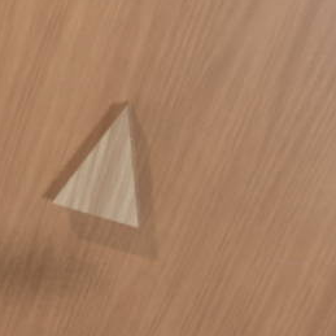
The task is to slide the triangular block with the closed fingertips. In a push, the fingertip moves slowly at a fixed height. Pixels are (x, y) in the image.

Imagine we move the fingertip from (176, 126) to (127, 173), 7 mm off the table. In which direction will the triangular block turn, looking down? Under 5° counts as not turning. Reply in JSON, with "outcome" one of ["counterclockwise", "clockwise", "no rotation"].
{"outcome": "no rotation"}
